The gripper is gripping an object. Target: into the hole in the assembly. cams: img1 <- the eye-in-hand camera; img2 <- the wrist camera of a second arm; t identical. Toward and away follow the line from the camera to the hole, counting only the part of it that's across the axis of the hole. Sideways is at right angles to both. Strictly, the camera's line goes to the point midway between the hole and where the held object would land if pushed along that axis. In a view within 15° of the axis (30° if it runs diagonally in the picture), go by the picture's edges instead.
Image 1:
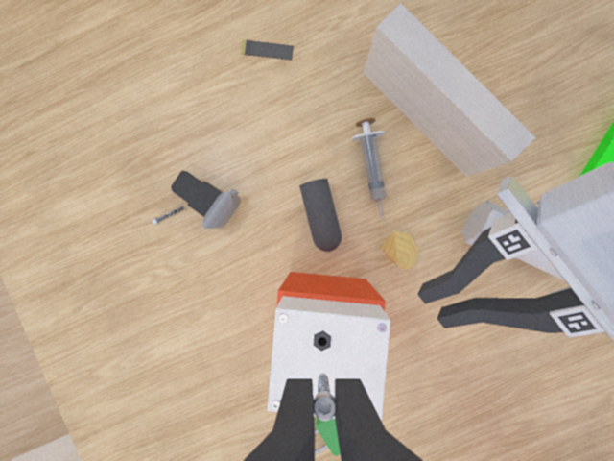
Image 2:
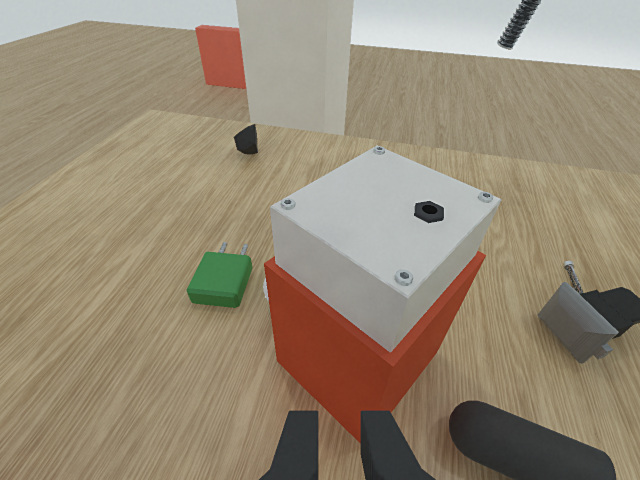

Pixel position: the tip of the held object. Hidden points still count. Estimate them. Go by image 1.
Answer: (323,378)
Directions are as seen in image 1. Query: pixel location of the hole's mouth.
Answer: (322,341)
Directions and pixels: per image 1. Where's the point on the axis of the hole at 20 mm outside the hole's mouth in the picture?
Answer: (322,354)
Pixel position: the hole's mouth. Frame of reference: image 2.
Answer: (429,209)
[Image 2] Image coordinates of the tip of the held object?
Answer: (504,46)
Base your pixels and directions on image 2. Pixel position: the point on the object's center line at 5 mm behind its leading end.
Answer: (515,26)
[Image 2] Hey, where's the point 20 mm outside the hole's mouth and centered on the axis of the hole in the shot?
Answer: (442,167)
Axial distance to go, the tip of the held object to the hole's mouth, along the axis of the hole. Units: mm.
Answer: 61.9 mm
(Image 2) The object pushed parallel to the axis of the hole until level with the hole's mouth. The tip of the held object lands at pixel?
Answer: (445,215)
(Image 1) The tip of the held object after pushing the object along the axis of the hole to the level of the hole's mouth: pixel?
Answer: (321,331)
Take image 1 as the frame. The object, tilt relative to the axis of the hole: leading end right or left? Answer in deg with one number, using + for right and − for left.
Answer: -1
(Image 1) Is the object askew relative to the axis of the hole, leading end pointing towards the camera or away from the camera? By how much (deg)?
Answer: 14° away
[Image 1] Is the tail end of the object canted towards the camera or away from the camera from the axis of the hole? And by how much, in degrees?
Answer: 14° towards
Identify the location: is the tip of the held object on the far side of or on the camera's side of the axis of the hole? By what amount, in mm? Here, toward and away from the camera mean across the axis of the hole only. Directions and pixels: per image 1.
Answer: 6.7 mm to the camera's side
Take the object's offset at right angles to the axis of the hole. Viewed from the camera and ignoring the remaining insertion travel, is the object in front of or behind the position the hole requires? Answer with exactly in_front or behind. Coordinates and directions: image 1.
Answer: in_front
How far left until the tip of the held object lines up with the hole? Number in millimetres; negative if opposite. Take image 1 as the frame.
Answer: -0.1
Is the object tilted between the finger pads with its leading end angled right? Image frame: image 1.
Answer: yes
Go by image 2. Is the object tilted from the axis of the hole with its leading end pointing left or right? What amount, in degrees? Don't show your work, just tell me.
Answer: 13° left
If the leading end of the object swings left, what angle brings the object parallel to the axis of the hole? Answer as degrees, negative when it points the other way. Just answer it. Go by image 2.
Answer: -13
